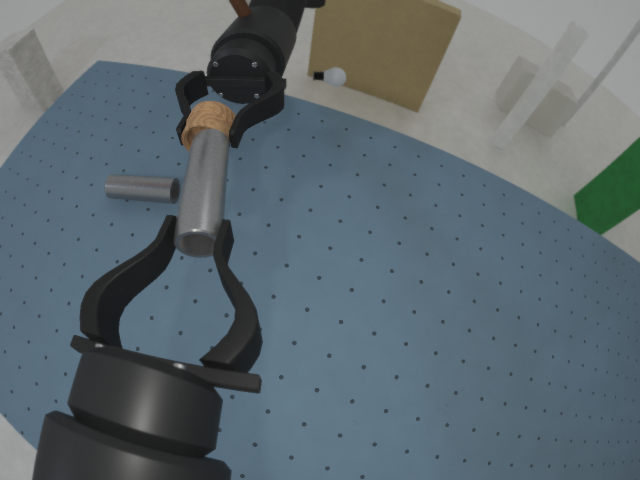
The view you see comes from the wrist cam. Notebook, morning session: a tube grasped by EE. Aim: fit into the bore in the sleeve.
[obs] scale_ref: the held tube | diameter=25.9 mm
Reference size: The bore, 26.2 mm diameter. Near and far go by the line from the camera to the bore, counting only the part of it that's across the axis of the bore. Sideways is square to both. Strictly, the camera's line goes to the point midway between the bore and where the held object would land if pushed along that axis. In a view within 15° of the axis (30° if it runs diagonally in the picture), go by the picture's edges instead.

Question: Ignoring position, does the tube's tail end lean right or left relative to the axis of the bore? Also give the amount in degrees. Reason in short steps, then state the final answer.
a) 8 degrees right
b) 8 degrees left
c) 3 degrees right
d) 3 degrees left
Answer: Tip at [210, 144]
50 mm back along its center line: [202, 200]
If it were straight, that would be at [188, 204]
The difference has a component of 12.1 px right
At about 1.72 px/mm, that's 12.1 / 1.72 = 7.0 mm
Its tail end leans asin(7.0 / 50) = 8° that way, so its tip points left
Answer: a
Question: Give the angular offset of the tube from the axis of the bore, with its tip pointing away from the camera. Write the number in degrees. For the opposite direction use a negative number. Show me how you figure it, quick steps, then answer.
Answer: If it were straight, the tube would be seen about 47° from end-on
It's seen about 39° from end-on
Its tail end leans 47 - 39 = 8° towards the camera, so its tip points away from the camera
Answer: 8
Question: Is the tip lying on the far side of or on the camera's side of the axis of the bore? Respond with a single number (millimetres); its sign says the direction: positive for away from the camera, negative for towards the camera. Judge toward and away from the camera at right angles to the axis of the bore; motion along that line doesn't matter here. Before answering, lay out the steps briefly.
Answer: Tip at [210, 144], bore at [203, 142]
Gap along the axis ≈ 2.9 mm
Pushed straight in, it lands at [212, 141]
Its miss has a component of 4.2 px towards the camera
Scale that way ≈ 1.01 px/mm
Offset = 4.2 / 1.01 = 4.2 mm
Answer: -4.2
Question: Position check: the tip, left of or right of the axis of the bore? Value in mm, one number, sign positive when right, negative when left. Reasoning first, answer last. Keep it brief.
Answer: Tip at [210, 144], bore at [203, 142]
Gap along the axis ≈ 2.9 mm
Pushed straight in, it lands at [212, 141]
Its miss has a component of 7.0 px right
Scale that way ≈ 1.44 px/mm
Offset = 7.0 / 1.44 = 4.9 mm
Answer: 4.9
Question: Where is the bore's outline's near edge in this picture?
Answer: [209, 130]
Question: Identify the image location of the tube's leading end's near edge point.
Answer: [216, 129]
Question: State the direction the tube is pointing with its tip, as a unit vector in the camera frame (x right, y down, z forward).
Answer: [-0.14, -0.83, 0.54]
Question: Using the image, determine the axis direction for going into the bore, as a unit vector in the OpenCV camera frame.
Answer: [0.06, -0.87, 0.50]
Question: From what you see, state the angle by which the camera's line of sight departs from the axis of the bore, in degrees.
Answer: 47
